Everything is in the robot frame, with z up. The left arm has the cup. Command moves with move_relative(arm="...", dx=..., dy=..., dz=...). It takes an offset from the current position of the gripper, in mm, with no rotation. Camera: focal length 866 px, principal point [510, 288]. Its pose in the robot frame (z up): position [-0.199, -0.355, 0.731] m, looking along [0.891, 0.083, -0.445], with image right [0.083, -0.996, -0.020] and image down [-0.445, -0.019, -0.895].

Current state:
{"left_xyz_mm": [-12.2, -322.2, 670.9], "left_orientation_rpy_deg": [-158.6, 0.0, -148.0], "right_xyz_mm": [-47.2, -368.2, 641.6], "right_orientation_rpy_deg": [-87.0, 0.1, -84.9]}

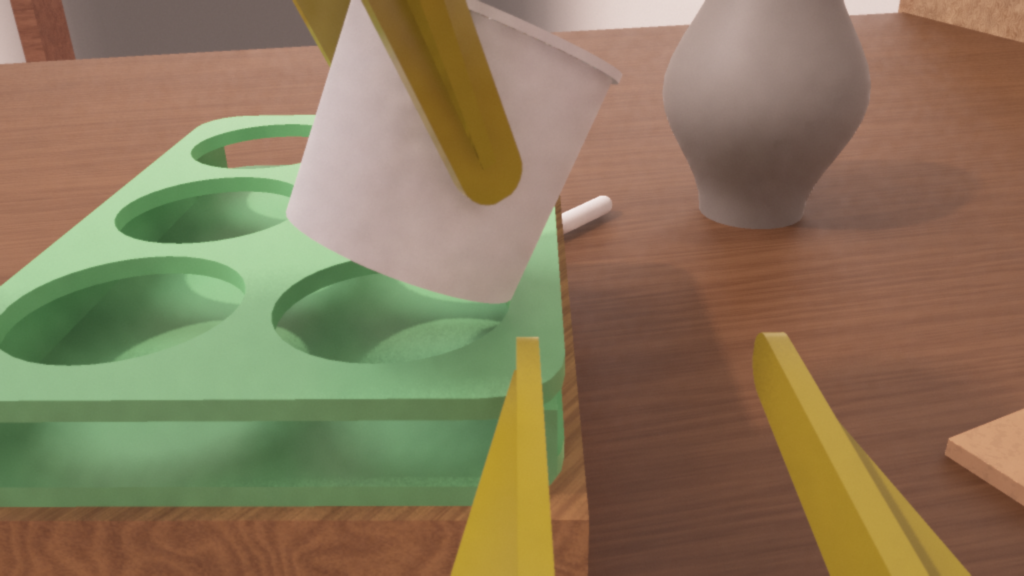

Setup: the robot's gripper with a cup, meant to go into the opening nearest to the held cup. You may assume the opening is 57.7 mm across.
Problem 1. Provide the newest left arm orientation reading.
[-158.6, 0.0, -148.0]
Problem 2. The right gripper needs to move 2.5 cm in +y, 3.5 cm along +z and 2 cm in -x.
move_relative(arm="right", dx=-20.0, dy=25.0, dz=35.0)
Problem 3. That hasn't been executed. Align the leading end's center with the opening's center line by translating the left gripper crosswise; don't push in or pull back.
move_relative(arm="left", dx=4.7, dy=4.5, dz=0.0)
